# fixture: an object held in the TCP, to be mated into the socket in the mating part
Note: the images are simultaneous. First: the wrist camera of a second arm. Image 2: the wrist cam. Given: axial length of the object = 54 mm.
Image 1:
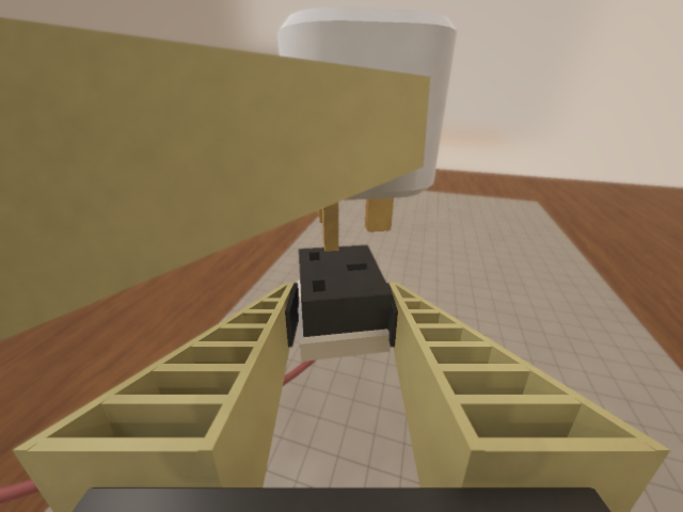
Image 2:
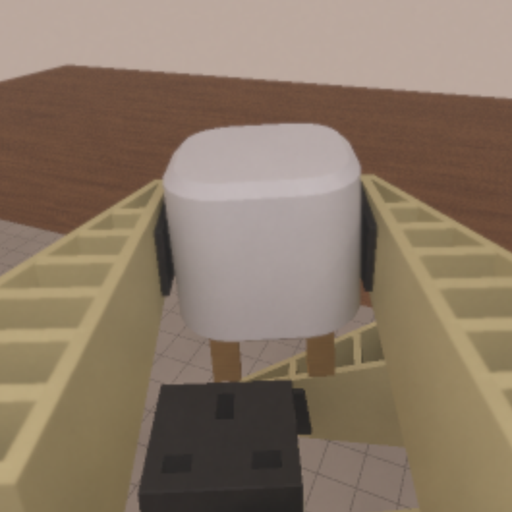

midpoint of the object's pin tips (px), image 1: [355, 230]
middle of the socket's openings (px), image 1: [339, 268]
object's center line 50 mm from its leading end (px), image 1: [360, 46]
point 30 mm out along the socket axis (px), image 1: [341, 198]
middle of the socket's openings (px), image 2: [223, 428]
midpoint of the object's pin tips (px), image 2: [273, 345]
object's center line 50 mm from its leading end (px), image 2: [262, 163]
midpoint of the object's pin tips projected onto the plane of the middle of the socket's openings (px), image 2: [274, 417]
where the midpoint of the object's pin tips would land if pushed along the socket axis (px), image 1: [352, 287]

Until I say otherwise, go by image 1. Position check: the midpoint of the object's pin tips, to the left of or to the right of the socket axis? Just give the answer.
right

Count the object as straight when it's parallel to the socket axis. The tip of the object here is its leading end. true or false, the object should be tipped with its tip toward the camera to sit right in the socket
false

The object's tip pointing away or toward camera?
toward

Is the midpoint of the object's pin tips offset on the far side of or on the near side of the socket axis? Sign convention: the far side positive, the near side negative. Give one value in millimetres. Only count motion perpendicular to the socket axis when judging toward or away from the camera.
-12.8

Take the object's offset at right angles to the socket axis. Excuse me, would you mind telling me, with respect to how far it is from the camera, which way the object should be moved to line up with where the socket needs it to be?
Farther from the camera

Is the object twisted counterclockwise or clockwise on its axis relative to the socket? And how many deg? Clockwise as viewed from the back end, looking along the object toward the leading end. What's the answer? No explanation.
clockwise, 1.1°

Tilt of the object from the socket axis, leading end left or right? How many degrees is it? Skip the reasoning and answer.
right, 1.2°
